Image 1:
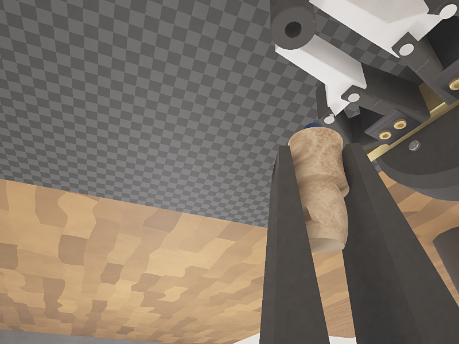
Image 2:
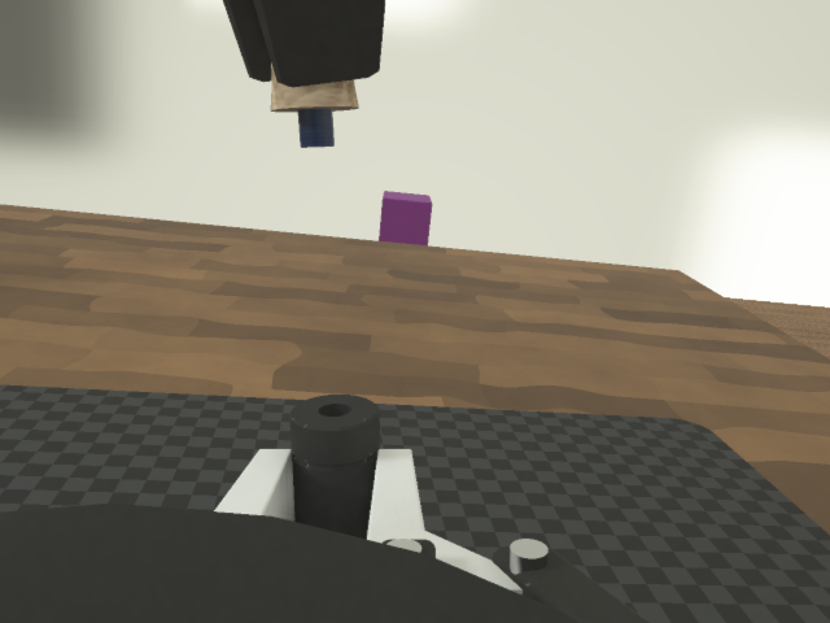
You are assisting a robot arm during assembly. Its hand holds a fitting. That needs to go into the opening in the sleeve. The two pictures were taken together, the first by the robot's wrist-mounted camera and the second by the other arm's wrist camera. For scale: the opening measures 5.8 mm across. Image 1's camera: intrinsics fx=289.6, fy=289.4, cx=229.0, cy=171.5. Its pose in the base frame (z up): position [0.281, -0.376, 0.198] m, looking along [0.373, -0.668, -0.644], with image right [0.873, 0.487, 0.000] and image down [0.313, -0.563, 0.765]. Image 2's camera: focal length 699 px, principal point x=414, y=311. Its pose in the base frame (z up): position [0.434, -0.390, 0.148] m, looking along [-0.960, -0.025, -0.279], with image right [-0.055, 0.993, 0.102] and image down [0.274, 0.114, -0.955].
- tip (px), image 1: x=313, y=129
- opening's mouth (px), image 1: x=293, y=29
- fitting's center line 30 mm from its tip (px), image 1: x=320, y=236
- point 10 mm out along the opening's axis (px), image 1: x=295, y=46
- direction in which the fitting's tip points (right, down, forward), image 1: [0.11, -0.82, 0.56]
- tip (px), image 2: x=317, y=147
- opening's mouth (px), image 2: x=334, y=410
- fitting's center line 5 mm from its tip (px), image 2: x=315, y=113
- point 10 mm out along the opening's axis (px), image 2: x=332, y=355
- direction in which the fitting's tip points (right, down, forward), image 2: [0.04, 0.97, 0.22]
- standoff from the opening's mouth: 44.7 mm
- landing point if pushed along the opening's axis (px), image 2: x=328, y=418
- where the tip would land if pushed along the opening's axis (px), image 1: x=300, y=36
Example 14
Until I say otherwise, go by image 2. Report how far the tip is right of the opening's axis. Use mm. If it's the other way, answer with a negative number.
-1.2
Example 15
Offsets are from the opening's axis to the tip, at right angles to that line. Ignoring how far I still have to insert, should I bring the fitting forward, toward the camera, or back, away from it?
I should bring it back.
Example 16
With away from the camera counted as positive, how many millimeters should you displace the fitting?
3.6 mm
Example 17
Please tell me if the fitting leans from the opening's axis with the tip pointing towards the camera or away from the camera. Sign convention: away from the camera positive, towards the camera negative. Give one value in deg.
-2
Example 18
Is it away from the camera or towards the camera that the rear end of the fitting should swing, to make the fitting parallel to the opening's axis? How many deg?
towards, 2°
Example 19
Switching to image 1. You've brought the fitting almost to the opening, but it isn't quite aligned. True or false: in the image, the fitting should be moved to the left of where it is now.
True
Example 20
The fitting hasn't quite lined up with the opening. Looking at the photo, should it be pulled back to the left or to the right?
It should be pulled back to the left.
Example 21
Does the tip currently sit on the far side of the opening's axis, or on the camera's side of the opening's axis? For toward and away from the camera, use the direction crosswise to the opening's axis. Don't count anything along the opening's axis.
far side
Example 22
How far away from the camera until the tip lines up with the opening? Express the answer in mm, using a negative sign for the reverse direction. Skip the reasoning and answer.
-3.1
